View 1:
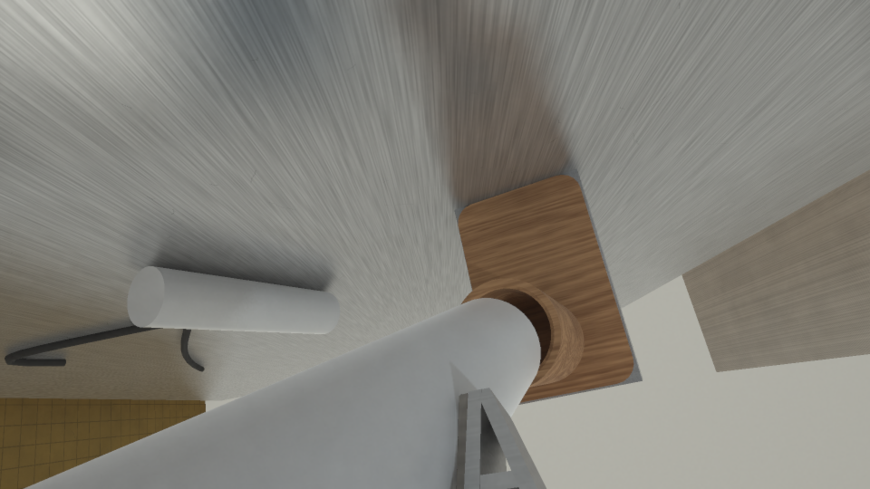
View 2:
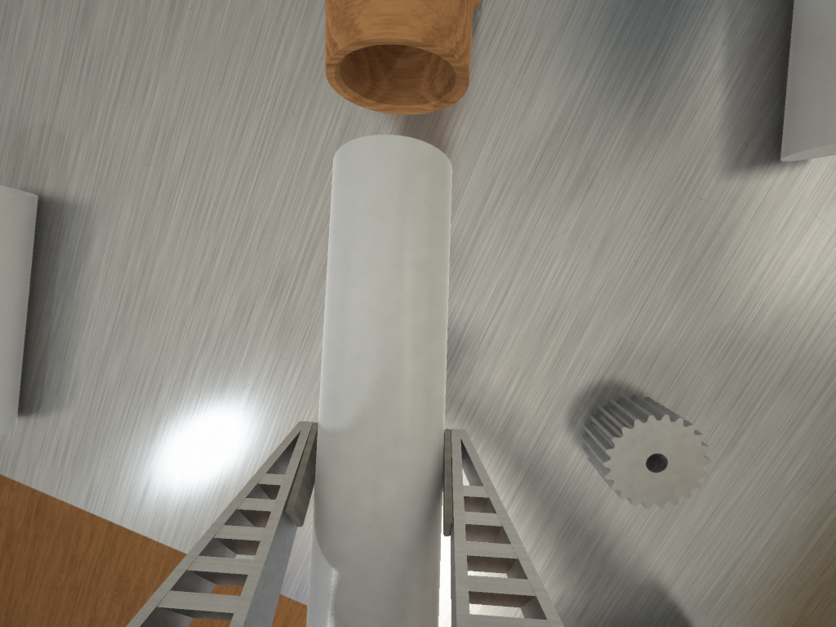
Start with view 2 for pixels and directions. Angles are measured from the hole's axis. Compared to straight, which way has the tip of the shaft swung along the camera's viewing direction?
Away from the camera
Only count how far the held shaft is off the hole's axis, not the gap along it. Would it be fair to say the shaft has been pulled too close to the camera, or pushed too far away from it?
pulled
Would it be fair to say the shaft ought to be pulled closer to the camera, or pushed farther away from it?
pushed
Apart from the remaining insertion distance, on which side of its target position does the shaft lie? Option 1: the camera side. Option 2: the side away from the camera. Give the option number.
1
